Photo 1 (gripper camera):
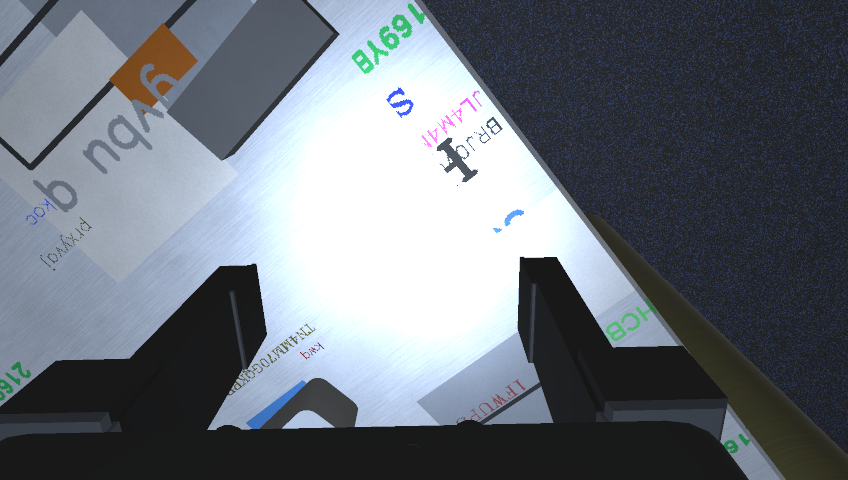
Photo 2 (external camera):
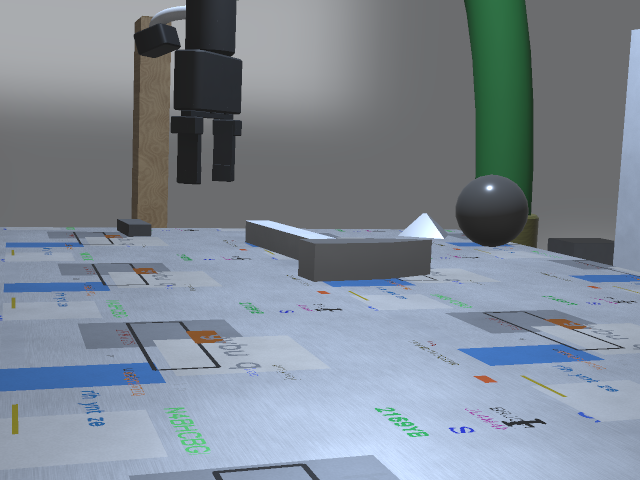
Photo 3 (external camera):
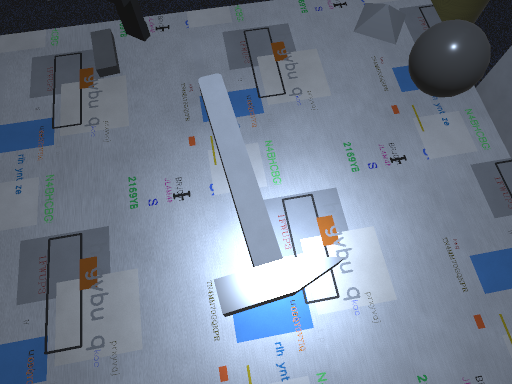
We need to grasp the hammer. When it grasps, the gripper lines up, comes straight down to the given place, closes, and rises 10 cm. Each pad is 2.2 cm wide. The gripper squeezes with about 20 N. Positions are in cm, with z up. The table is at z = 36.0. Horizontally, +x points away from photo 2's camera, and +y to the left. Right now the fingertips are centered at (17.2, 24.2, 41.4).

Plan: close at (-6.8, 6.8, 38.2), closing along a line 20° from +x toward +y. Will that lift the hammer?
Yes.

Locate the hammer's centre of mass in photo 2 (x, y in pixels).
(351, 256)
